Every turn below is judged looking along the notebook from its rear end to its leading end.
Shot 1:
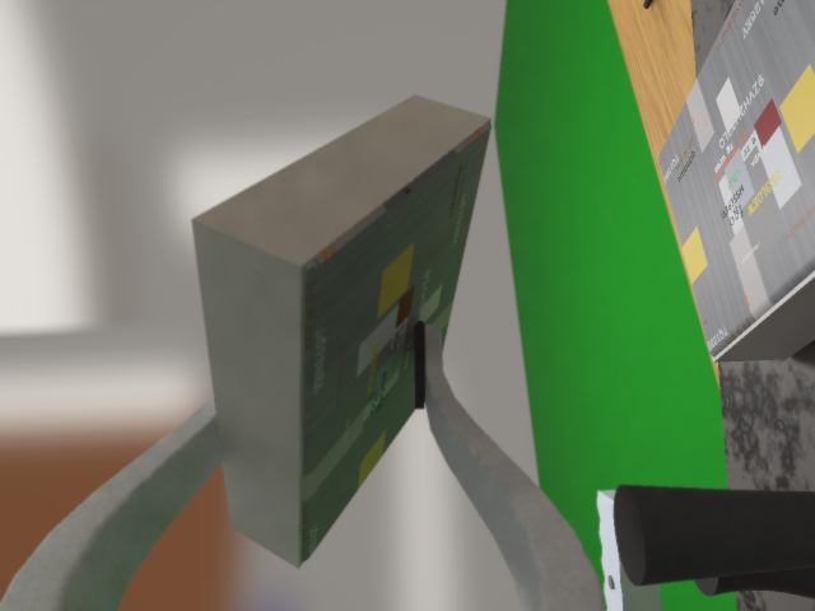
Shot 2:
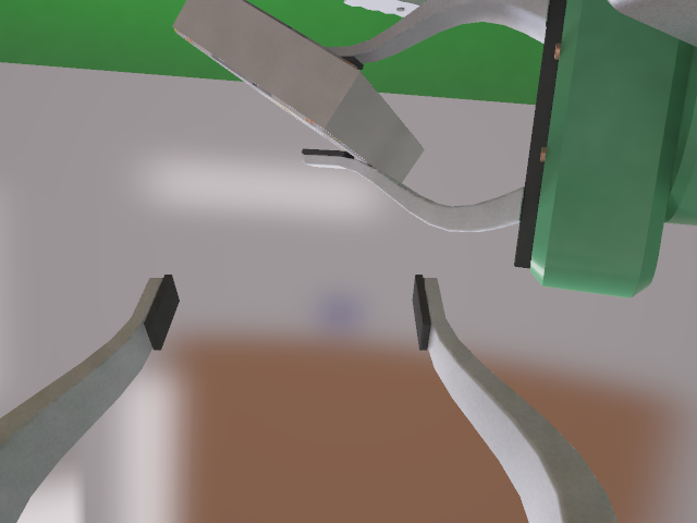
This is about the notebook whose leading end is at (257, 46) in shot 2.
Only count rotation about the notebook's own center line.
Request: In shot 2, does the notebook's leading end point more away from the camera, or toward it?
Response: Toward
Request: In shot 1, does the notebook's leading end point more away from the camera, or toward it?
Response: Toward
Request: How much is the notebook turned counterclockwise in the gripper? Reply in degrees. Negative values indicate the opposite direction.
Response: +28
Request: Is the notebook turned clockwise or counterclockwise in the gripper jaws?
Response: Counterclockwise
